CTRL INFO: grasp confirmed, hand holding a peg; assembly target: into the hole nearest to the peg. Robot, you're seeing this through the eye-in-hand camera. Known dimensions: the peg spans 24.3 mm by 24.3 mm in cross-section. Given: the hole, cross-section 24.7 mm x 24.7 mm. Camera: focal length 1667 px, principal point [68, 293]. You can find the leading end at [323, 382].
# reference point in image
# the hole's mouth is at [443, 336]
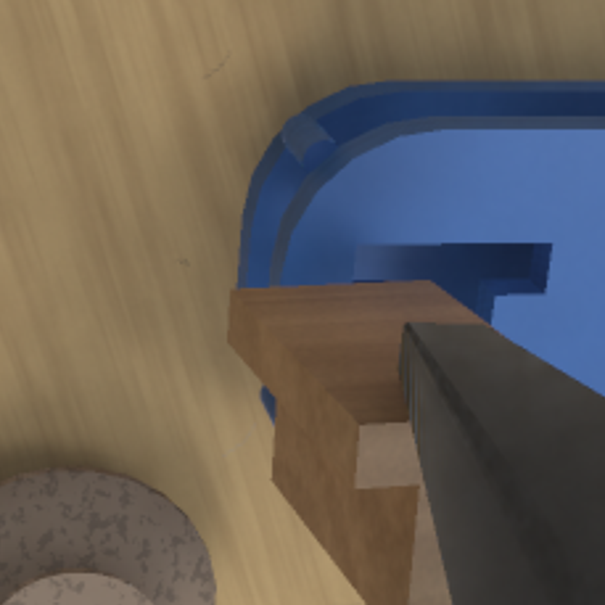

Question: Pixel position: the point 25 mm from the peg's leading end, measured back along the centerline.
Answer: [407, 470]
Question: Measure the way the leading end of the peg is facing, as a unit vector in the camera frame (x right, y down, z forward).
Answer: [-0.21, -0.31, 0.93]
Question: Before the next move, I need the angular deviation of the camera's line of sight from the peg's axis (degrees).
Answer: 29.7°
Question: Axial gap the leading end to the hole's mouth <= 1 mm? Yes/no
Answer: No
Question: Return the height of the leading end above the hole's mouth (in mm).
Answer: 11 mm
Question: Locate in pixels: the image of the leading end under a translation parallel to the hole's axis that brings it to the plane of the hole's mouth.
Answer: [301, 345]
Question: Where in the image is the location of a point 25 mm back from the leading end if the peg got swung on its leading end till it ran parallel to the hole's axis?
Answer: [384, 484]
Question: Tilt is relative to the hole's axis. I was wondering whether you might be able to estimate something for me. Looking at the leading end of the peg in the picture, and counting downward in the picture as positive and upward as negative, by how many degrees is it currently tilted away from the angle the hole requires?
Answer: +3.4°
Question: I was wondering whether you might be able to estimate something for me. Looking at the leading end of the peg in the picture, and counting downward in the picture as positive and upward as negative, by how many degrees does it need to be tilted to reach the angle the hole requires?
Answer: -3.4°
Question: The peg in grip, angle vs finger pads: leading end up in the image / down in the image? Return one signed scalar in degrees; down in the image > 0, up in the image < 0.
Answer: 6.6
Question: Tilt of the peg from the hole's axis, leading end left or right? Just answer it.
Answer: Left
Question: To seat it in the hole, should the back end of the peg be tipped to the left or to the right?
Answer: left
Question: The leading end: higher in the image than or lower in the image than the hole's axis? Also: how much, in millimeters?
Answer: 0 mm
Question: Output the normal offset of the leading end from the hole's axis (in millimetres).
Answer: 18 mm
